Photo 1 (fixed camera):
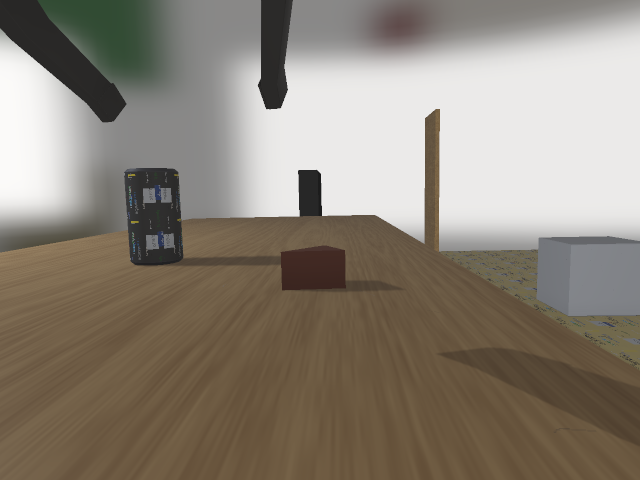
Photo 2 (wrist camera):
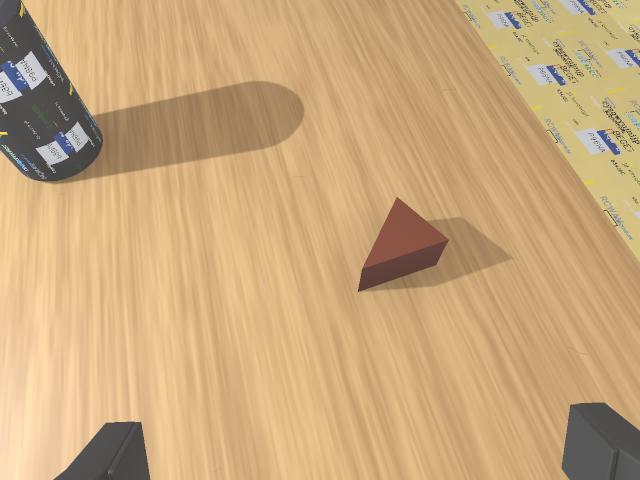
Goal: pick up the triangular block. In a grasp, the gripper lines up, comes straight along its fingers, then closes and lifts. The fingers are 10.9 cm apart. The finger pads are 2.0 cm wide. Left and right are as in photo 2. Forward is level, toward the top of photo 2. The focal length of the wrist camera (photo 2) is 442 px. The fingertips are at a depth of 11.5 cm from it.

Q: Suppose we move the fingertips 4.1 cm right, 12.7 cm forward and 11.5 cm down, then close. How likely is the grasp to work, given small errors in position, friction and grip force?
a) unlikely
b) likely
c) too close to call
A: b

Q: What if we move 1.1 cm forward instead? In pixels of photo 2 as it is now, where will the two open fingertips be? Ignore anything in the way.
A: (154, 410) and (554, 394)
